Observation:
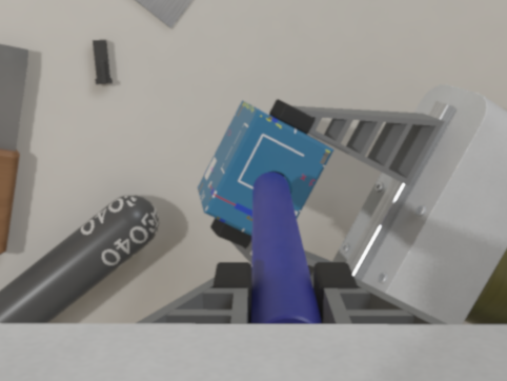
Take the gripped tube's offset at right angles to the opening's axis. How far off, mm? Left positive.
4.6 mm
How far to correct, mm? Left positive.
-4.6 mm
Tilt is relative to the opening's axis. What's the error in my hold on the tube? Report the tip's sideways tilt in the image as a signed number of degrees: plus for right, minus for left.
8°
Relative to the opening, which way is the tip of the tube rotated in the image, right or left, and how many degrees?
Right, 8 degrees
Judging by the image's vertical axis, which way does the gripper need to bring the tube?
Down
